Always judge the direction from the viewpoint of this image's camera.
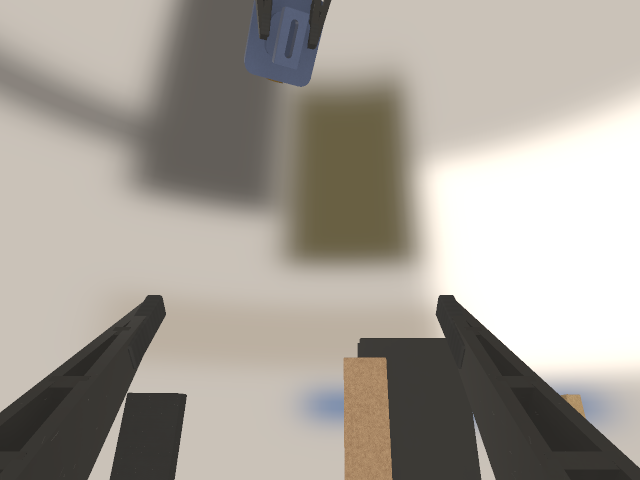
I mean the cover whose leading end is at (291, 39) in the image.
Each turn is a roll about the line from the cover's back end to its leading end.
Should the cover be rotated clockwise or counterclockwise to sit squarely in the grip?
Counterclockwise
